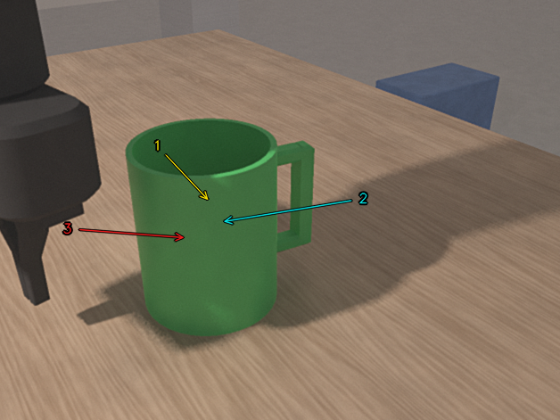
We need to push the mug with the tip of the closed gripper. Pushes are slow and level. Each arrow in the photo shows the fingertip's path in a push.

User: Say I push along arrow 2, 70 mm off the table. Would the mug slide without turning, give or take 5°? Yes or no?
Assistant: No
